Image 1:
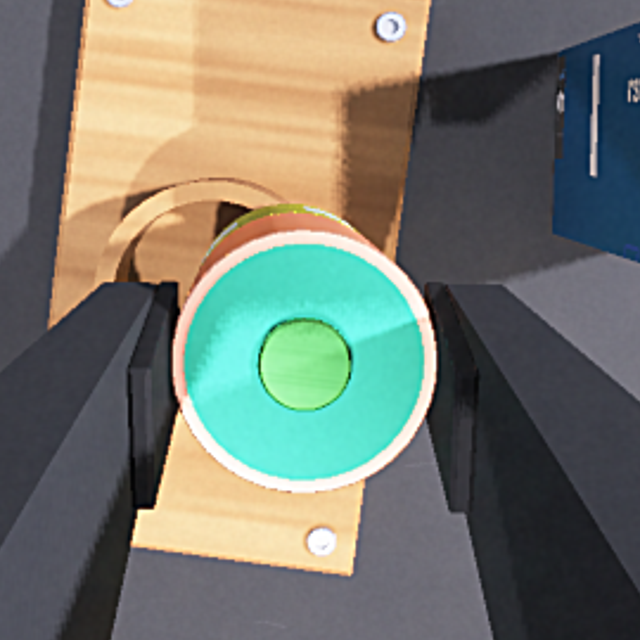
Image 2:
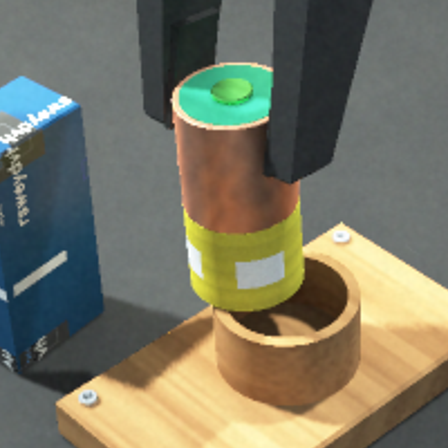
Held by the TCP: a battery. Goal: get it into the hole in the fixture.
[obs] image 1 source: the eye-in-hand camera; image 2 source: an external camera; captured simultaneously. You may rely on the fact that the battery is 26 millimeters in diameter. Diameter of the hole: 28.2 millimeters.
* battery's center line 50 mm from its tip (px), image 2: (232, 94)
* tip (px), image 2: (247, 275)
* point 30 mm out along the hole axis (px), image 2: (282, 190)
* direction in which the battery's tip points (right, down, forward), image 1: [-0.01, -0.08, 1.00]
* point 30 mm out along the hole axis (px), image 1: (192, 334)
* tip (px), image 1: (288, 296)
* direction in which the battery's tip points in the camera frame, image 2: [0.07, 0.82, 0.57]
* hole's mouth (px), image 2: (286, 295)
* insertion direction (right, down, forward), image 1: [0.03, -0.08, 1.00]

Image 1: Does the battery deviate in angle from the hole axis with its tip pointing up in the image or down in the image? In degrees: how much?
up, 0.1°

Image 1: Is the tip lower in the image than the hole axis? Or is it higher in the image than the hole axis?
higher
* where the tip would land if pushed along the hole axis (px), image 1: (288, 295)
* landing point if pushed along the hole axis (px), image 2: (247, 277)

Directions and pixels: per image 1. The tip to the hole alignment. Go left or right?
left

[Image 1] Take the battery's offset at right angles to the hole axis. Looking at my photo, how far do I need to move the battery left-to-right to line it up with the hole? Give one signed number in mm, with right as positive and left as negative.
-10.8 mm
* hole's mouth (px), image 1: (211, 300)
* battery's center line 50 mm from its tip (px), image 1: (304, 363)

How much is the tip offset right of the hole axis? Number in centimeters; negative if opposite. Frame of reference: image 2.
-0.86

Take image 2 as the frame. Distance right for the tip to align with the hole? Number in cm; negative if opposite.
0.86
